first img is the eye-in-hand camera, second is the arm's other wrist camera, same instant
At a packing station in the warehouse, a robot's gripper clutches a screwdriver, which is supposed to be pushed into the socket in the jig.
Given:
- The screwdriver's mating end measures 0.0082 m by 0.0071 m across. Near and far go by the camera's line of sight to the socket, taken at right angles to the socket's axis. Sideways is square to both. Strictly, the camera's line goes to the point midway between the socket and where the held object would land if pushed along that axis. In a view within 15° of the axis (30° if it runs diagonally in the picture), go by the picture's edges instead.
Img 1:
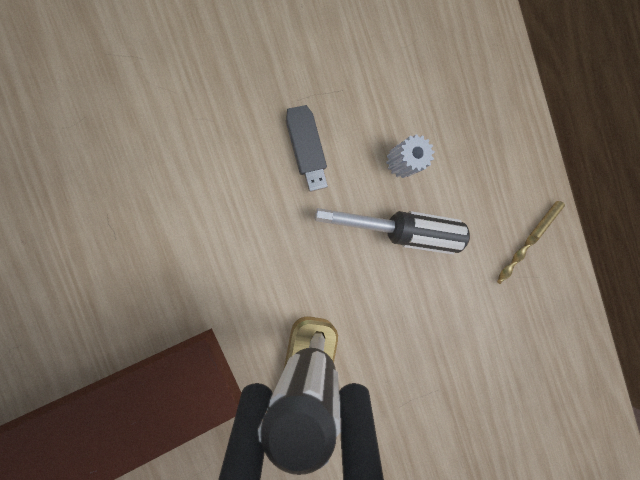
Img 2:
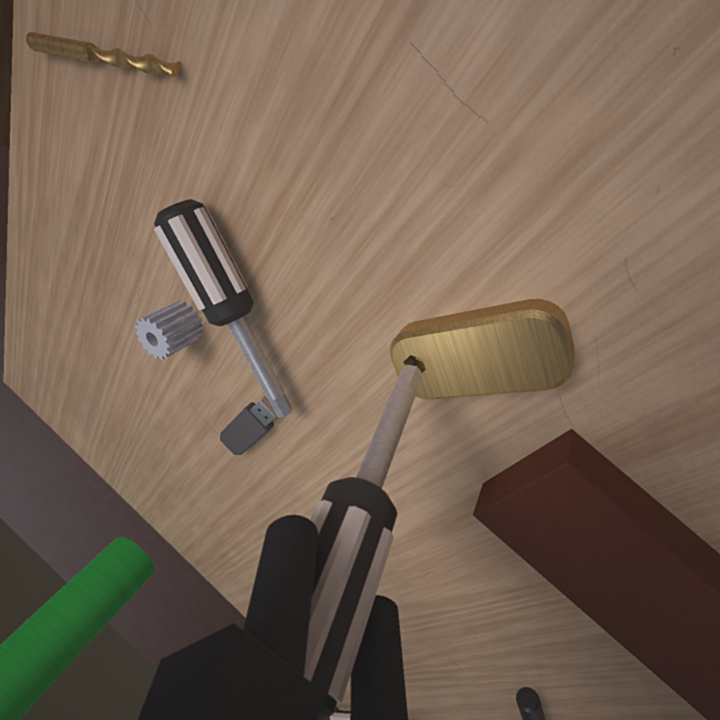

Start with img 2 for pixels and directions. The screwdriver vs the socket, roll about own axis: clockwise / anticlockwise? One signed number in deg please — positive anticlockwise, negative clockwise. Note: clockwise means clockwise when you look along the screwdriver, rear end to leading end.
11
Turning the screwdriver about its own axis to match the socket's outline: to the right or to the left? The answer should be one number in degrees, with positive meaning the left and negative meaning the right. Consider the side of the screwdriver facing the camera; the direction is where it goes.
-11
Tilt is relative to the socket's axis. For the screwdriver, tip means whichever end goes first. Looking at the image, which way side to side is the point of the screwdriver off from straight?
Left
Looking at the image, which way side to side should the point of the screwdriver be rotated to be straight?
Right
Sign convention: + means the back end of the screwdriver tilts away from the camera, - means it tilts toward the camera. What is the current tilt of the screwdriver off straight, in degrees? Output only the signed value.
+10
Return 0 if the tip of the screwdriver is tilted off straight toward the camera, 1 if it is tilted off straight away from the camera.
0
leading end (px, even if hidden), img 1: [318, 339]
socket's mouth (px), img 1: [318, 337]
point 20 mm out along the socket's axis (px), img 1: [325, 349]
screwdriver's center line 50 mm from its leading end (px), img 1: [311, 369]
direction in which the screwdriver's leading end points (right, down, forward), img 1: [0.05, 0.06, 1.00]
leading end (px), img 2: [412, 371]
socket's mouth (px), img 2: [414, 365]
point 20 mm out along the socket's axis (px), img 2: [394, 394]
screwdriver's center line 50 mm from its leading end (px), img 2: [365, 491]
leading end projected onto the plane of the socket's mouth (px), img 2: [415, 367]
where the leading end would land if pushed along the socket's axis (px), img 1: [317, 337]
